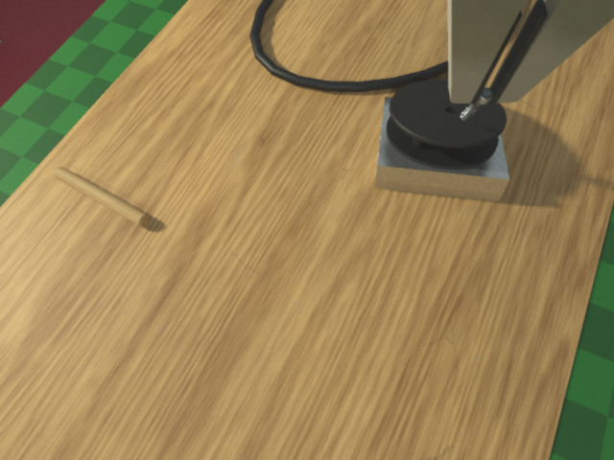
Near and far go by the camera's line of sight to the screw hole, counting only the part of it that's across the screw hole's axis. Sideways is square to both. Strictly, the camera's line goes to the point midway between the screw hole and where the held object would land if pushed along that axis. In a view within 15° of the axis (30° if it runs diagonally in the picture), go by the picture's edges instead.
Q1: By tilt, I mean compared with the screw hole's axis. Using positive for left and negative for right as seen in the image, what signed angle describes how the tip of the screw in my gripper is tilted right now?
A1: 14.8°

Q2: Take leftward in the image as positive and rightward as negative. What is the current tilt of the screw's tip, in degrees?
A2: 14.8°

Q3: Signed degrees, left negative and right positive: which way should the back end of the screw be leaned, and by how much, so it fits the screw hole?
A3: -14.8°

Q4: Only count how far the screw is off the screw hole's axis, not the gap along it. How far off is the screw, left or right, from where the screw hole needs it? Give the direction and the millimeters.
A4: 5 mm right

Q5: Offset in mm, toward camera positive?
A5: 10 mm

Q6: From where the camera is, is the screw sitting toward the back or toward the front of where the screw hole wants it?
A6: front

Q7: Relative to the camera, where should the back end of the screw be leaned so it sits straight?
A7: Away from the camera

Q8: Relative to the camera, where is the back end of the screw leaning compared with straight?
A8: Toward the camera
